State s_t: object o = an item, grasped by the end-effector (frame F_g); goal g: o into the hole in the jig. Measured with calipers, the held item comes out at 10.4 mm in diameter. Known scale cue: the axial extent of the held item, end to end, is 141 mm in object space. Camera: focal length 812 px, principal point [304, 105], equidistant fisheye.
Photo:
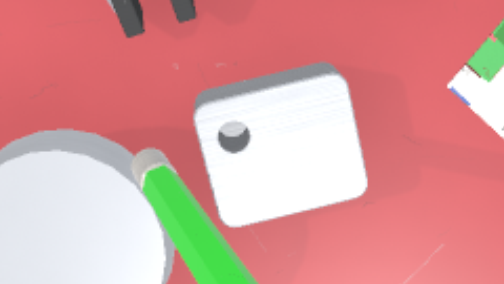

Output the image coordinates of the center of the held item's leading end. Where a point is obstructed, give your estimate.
[148, 164]
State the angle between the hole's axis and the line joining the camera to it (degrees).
15°
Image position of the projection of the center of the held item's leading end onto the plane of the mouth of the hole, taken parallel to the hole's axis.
[160, 116]
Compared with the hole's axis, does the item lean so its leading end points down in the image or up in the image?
Up
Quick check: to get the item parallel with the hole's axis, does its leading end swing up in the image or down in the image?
Down
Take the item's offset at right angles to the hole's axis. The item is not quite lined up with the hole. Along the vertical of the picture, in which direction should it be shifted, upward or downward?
Downward
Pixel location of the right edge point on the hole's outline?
[249, 136]
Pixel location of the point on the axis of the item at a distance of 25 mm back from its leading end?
[170, 198]
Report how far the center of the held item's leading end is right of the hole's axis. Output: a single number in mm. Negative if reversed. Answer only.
-26
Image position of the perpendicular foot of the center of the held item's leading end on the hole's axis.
[240, 189]
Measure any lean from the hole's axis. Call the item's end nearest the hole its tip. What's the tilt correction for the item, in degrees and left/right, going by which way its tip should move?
17° right
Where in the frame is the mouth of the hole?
[234, 137]
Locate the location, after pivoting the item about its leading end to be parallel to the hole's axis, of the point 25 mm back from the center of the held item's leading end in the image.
[141, 193]
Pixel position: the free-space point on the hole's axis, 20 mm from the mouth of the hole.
[235, 153]
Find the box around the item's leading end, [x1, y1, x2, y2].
[134, 150, 162, 178]
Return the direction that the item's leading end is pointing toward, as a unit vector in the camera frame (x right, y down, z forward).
[-0.40, -0.28, 0.87]
